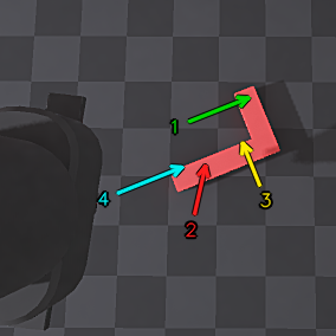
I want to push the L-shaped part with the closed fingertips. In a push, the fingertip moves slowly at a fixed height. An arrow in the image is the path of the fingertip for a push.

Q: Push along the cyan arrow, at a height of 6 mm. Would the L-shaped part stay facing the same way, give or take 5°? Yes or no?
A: Yes
